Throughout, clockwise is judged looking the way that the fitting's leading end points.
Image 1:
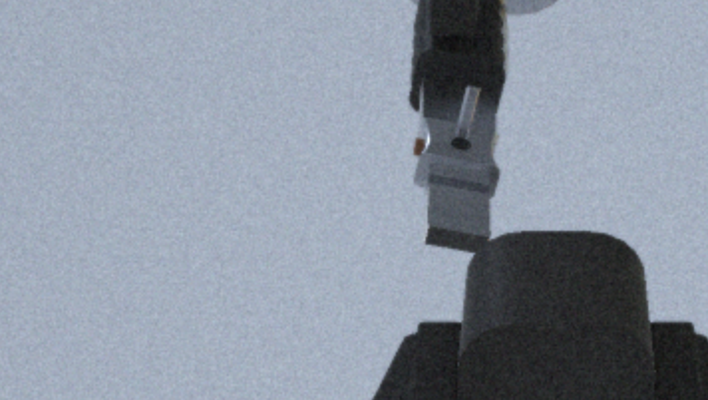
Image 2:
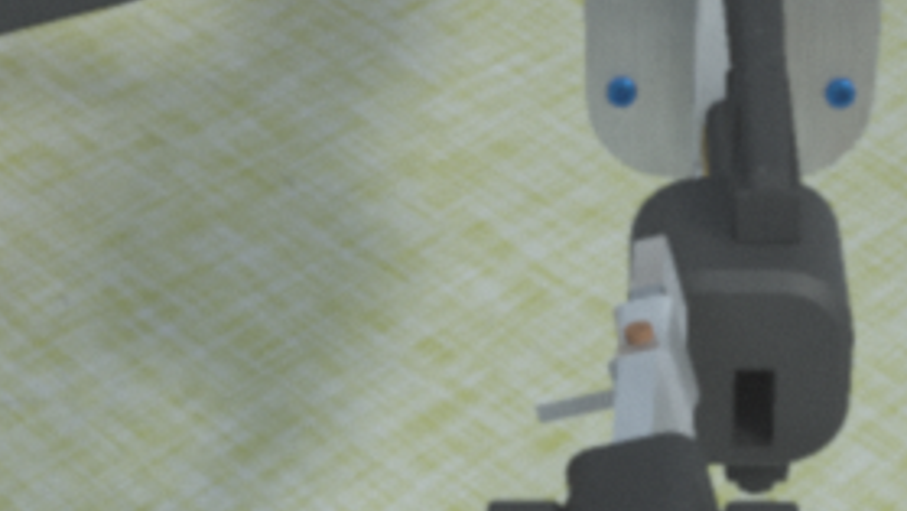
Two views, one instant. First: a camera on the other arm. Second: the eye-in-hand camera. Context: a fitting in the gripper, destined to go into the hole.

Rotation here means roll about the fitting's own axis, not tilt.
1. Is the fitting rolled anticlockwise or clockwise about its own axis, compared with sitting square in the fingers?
anticlockwise

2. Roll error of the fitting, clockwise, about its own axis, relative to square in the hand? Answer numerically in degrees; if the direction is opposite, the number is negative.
-15
